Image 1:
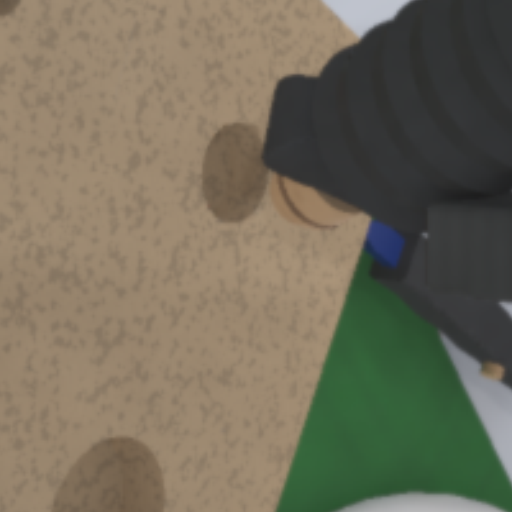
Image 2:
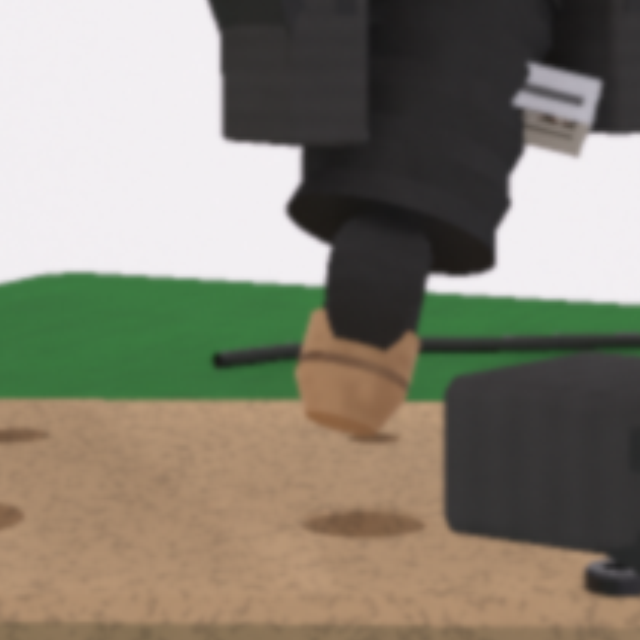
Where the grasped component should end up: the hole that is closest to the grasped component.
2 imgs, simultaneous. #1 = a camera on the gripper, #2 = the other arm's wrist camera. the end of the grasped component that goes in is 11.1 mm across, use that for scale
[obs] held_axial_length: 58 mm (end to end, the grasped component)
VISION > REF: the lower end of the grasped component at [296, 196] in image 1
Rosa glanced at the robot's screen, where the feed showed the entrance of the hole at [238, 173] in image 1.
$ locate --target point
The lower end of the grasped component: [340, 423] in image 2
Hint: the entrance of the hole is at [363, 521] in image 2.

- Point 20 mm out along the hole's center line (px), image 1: [369, 181]
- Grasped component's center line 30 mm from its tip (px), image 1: [456, 99]
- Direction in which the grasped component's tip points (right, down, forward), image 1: [-0.60, 0.40, 0.69]
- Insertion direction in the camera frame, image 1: [-0.81, 0.00, 0.58]
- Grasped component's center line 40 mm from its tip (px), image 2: [438, 56]
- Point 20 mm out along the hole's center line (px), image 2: [363, 319]
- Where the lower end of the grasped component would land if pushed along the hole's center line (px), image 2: [340, 522]
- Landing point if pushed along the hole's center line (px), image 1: [234, 191]

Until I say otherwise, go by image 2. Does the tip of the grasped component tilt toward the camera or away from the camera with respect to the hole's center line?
Toward

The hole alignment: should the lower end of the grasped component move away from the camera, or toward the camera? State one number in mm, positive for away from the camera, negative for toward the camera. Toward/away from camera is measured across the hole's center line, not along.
0.4

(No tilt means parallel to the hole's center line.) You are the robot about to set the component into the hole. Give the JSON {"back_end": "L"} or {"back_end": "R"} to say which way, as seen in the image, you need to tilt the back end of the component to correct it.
{"back_end": "L"}

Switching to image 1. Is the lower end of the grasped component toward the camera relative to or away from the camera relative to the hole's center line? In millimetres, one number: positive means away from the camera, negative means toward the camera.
-0.5
